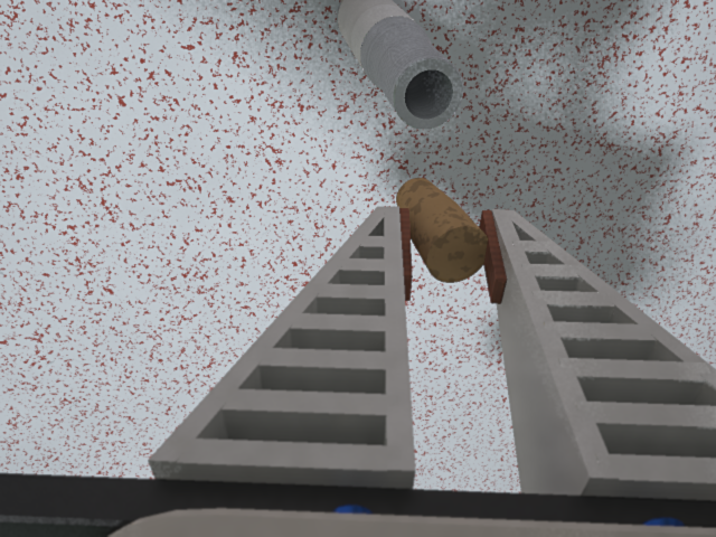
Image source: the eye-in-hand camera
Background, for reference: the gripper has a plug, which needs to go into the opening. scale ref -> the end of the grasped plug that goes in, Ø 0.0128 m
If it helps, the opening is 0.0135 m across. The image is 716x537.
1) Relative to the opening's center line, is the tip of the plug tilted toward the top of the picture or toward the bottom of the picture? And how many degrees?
0°
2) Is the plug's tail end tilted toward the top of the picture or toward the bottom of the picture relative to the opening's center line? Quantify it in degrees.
0°
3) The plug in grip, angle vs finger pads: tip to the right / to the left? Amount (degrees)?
Left, 16°
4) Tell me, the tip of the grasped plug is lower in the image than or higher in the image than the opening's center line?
Lower
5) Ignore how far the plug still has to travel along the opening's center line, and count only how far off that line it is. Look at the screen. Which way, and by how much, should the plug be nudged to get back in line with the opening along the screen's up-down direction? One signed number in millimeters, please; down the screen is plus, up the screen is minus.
-13.3 mm
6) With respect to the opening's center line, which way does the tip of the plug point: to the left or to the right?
Left
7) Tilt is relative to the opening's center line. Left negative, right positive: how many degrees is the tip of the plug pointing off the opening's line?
-5°
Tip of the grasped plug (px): (415, 196)
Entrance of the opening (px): (428, 95)
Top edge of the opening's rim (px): (430, 69)
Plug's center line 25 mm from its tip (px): (455, 251)
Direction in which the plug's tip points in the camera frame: [-0.25, -0.56, 0.79]
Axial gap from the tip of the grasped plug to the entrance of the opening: 32.5 mm
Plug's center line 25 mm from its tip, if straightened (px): (445, 252)
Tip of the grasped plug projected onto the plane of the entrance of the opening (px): (387, 143)
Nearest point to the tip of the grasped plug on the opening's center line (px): (466, 140)
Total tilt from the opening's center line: 5°
